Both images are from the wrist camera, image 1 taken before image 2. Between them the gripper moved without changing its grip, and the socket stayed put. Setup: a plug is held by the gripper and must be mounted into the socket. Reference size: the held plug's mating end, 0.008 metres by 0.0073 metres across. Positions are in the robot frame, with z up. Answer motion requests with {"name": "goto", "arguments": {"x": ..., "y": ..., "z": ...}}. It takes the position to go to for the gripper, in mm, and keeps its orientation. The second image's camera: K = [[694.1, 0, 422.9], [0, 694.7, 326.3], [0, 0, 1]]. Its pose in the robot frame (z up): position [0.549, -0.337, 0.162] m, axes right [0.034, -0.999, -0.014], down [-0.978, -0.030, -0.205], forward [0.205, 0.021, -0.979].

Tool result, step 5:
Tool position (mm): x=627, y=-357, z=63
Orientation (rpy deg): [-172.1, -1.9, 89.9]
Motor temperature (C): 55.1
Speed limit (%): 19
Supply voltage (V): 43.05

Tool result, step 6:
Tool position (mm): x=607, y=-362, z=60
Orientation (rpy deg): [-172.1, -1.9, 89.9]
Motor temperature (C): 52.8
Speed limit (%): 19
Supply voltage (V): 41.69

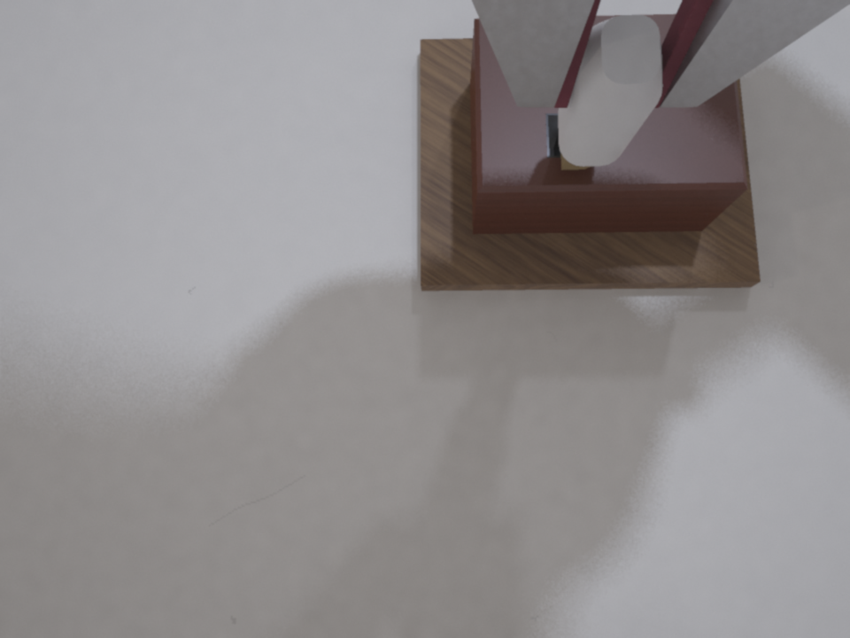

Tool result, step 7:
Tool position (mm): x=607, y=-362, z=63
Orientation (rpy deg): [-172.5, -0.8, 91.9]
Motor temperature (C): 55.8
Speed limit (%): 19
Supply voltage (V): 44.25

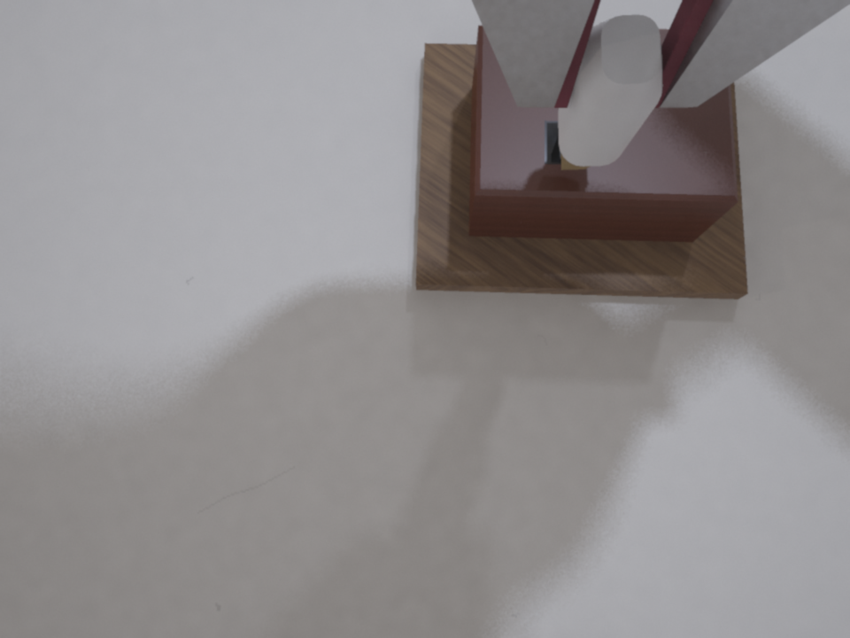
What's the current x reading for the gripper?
607 mm
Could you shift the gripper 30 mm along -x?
{"name": "goto", "arguments": {"x": 577, "y": -362, "z": 63}}
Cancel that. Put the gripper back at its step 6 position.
{"name": "goto", "arguments": {"x": 607, "y": -362, "z": 60}}
